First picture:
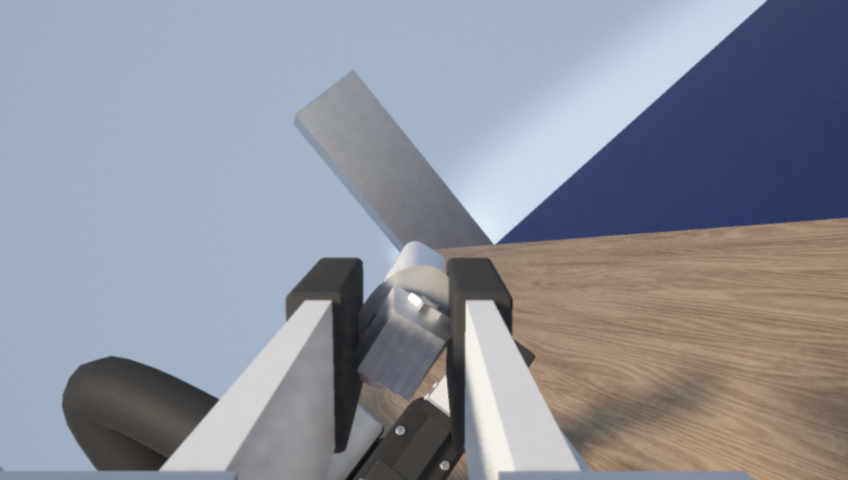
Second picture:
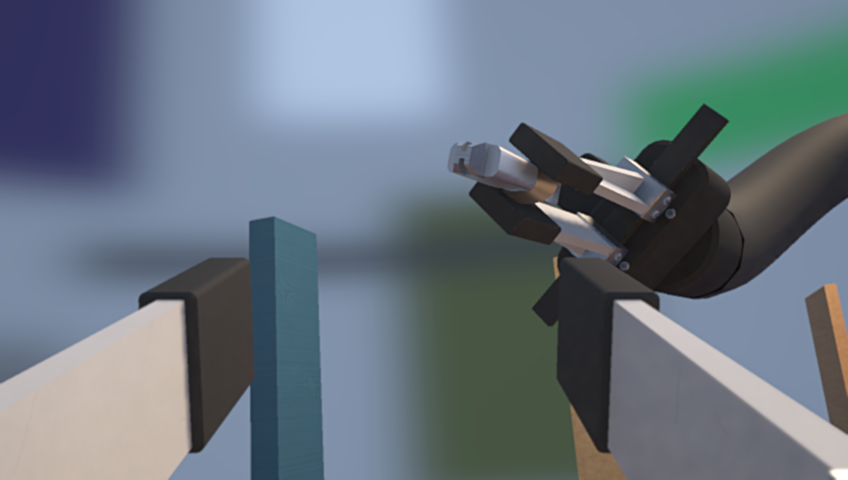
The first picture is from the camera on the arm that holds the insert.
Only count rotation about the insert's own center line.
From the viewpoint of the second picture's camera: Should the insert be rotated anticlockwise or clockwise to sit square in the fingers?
clockwise
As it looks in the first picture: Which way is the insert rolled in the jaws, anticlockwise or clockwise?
clockwise
